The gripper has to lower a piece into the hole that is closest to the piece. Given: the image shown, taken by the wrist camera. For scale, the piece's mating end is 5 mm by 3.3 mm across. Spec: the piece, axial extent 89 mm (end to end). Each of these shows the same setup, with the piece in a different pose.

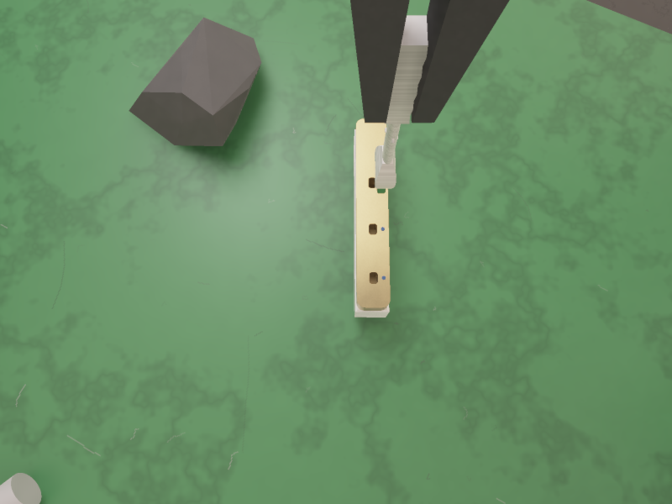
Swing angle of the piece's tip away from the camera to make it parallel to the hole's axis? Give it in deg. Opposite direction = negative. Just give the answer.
0.0
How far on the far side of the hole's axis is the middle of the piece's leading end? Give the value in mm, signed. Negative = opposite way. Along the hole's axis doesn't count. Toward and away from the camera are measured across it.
0
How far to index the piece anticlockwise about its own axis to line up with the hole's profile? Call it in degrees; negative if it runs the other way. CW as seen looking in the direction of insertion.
0.0
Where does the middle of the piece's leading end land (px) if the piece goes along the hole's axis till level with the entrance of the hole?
(372, 229)
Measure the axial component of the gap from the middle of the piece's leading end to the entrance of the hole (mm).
54

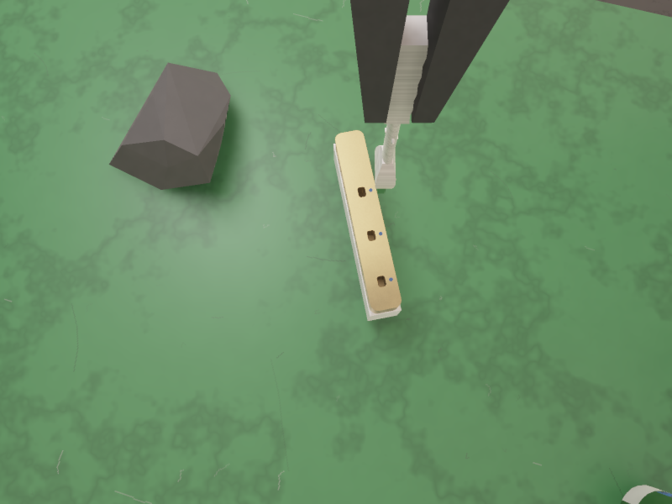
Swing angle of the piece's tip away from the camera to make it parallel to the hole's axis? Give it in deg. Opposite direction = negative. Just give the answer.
0.0
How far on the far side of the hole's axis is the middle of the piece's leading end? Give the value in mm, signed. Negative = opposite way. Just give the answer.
0
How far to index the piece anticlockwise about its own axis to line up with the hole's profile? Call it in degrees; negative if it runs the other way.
11.3
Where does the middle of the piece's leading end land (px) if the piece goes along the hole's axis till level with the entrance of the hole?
(371, 236)
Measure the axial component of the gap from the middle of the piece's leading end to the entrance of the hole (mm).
66

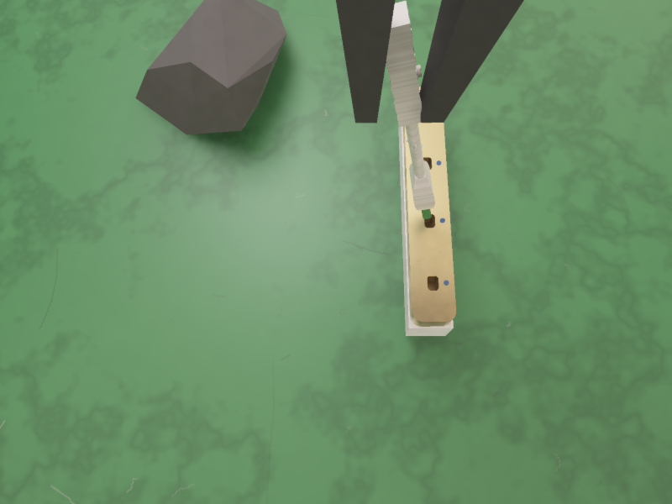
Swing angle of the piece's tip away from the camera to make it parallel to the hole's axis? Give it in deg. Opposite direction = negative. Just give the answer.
4.7
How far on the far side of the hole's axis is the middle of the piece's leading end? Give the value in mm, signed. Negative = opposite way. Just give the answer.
1
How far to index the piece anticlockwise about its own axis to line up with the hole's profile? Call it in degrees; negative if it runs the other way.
-4.8
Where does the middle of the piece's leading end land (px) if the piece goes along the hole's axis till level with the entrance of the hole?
(425, 218)
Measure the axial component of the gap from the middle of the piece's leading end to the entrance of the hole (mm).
5

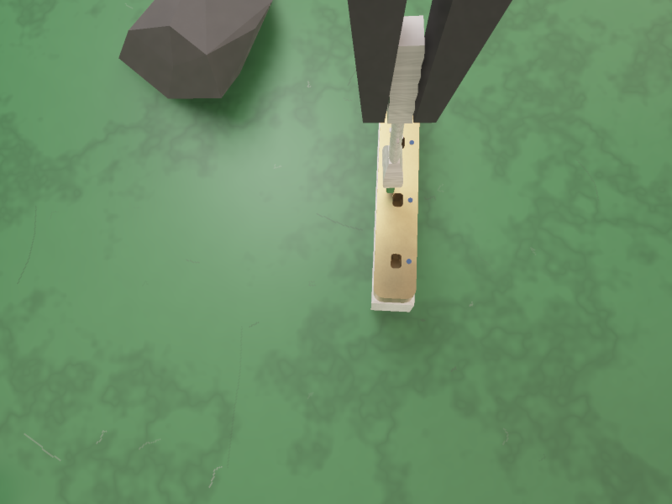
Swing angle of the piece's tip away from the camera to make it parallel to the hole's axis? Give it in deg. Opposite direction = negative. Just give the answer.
0.4
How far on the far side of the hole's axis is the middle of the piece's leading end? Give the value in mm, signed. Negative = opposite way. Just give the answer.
3
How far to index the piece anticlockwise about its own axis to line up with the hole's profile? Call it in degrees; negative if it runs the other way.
-3.0
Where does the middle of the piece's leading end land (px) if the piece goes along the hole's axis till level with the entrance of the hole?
(389, 190)
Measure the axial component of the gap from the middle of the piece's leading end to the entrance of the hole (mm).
4

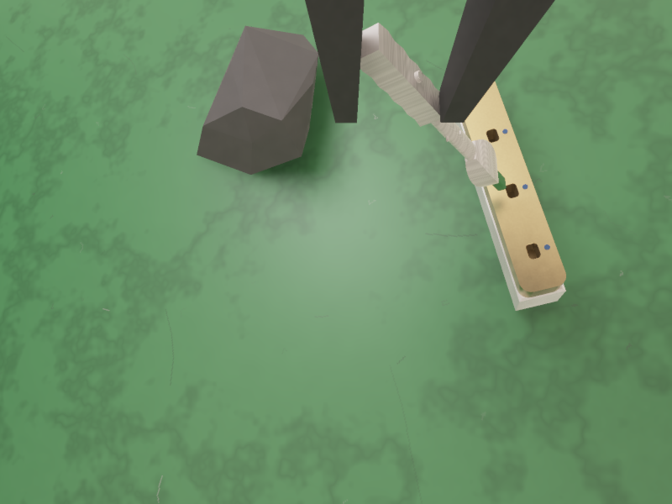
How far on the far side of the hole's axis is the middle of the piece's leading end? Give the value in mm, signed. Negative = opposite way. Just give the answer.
-2
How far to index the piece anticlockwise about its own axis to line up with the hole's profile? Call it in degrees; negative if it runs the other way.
12.2
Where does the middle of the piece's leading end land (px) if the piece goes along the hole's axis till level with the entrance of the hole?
(500, 194)
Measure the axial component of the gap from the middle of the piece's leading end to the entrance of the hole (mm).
10
